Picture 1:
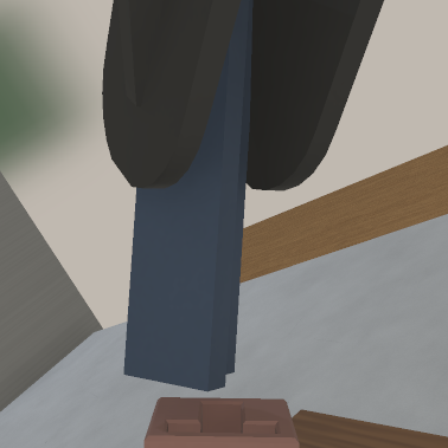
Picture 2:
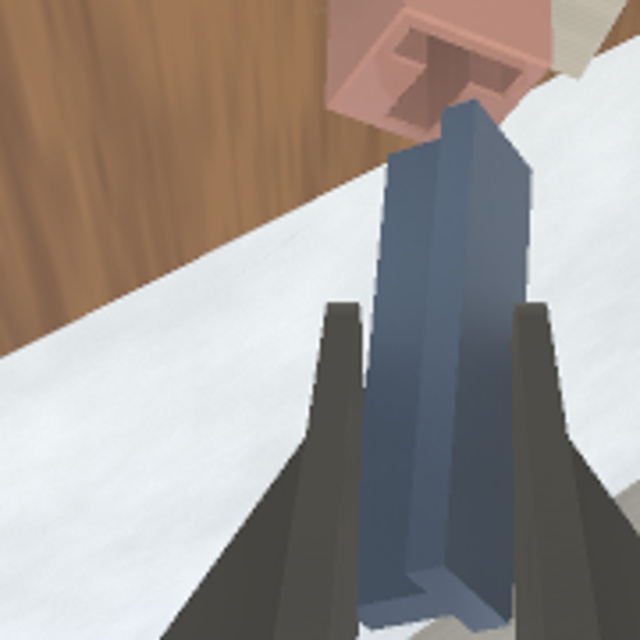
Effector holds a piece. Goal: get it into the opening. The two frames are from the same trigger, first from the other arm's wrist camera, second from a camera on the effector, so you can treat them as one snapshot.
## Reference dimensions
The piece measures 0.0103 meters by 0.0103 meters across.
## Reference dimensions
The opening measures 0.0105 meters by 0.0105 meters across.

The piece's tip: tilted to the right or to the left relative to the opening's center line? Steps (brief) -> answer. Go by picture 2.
Tip at [451, 151]
30 mm back along its center line: [428, 452]
If it were straight, that would be at [452, 451]
The difference has a component of 24.4 px to the left
At about 12.95 px/mm, that's 24.4 / 12.95 = 1.9 mm
Its rear end leans asin(1.9 / 30) = 4° that way, so its tip points to the right
So: Right
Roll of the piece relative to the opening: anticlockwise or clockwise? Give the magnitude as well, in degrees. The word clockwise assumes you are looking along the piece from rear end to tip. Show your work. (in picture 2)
Across its tip, its midline runs from [399, 167] to [504, 135]
Matched to the opening, that would run from [422, 183] to [481, 118]
So it's rolled about 32° clockwise
So: Clockwise, 32 deg
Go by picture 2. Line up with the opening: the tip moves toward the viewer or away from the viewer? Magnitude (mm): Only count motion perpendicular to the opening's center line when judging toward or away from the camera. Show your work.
Picture 2: tip at [451, 151], opening at [437, 90]
Picture 1: tip at [193, 375], opening at [221, 415]
Let g be the gap along the axis, d the offset away from picture 2's camera, and s the offset to the right in picture 2
s ≈ 1.1 mm
In picture 2 it looks 5.2 mm out along the axis: 0.75 g + 0.67 d = 5.2
In picture 1 it looks 3.9 mm out along the axis: 0.96 g + 0.24 d - 0.14 s = 3.9
Solving: g = 3.2 mm, d = 4.2 mm
So: Toward, 4.2 mm
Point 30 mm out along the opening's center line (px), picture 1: [225, 117]
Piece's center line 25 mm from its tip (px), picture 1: [208, 138]
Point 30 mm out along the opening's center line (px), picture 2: [437, 387]
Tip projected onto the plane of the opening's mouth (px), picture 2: [451, 122]
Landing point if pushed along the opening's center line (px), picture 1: [192, 406]
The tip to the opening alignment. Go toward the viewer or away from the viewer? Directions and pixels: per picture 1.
Toward
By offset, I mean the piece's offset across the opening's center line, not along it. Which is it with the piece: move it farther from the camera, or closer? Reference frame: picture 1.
Move it closer to the camera, 3.1 mm.
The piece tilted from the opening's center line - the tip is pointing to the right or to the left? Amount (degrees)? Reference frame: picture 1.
Left, 3 deg
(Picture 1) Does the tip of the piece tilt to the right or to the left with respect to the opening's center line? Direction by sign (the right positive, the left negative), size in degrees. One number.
-3
